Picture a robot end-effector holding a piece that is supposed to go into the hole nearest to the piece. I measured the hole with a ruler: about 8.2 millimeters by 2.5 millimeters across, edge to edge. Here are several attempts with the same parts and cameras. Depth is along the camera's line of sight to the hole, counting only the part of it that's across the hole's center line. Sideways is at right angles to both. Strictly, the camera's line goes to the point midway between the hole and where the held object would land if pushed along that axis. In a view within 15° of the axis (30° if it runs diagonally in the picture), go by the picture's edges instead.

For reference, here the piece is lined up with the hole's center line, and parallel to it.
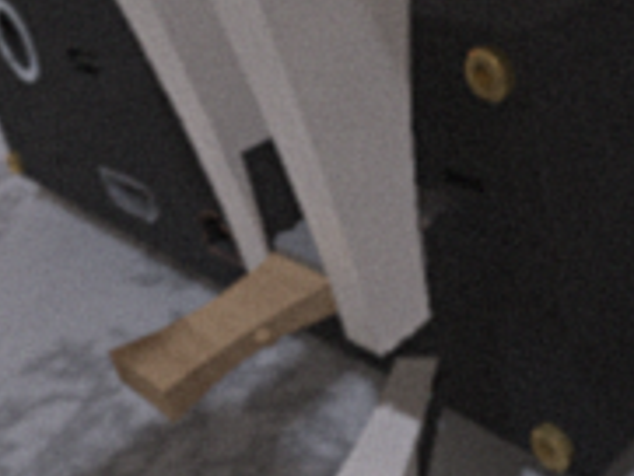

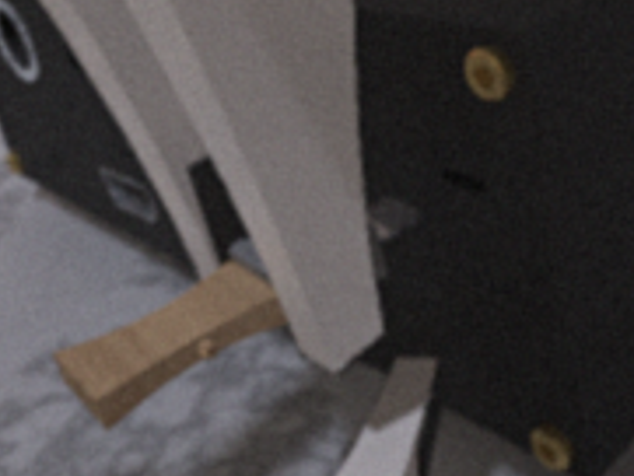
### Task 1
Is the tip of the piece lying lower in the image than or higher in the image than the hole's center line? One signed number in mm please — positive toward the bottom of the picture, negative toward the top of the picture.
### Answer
-1
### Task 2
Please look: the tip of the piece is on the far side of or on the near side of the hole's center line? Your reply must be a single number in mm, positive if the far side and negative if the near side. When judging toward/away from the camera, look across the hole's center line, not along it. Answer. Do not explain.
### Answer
2

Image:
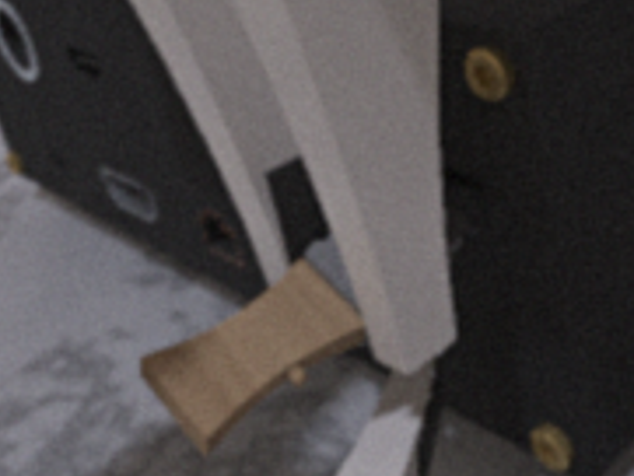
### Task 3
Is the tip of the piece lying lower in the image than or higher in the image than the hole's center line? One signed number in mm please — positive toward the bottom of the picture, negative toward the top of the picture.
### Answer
3

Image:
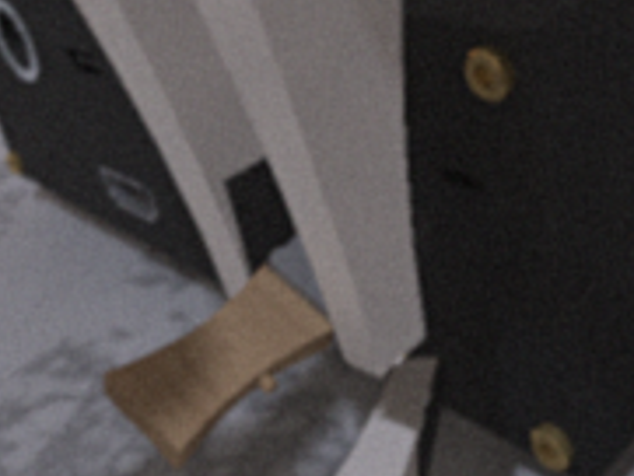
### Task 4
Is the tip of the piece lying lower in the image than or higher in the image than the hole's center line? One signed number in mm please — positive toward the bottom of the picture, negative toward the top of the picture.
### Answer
1
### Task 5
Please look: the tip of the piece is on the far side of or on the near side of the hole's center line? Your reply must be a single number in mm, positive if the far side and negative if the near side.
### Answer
4

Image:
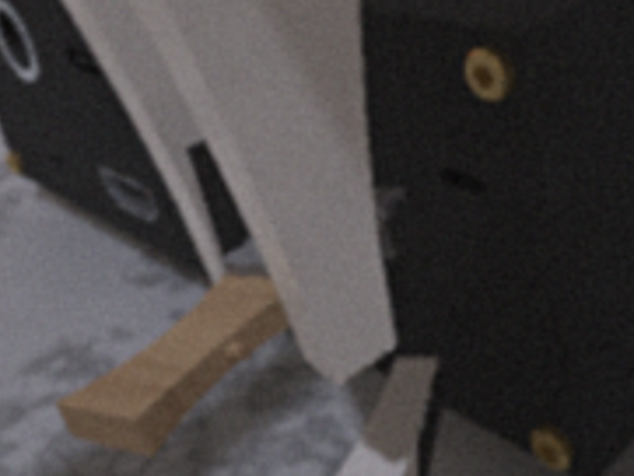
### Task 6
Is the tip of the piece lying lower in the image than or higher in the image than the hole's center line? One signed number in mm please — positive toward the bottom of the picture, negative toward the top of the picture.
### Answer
-4
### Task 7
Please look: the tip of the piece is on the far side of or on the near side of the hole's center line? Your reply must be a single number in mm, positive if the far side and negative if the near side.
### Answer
-3
